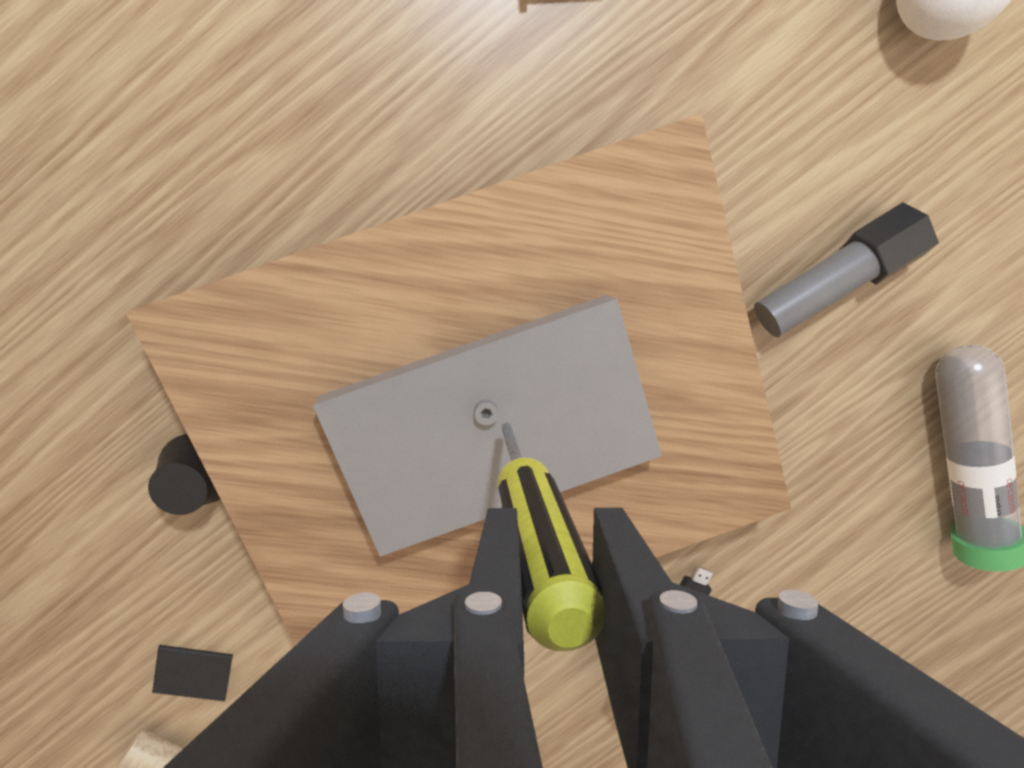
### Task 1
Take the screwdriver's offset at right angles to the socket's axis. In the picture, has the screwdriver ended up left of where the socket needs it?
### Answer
No
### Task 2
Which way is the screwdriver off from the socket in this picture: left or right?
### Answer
right
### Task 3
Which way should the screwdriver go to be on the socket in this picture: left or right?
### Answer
left
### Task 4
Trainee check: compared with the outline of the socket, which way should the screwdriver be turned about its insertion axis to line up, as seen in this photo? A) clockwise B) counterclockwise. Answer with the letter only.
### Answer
B
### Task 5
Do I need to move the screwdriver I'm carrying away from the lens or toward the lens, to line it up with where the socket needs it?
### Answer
I need to move it toward the lens.
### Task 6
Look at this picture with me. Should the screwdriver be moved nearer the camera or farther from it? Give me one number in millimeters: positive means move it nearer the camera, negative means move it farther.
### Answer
+4 mm
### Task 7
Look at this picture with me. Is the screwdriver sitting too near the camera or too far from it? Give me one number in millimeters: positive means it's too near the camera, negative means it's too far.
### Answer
-4 mm
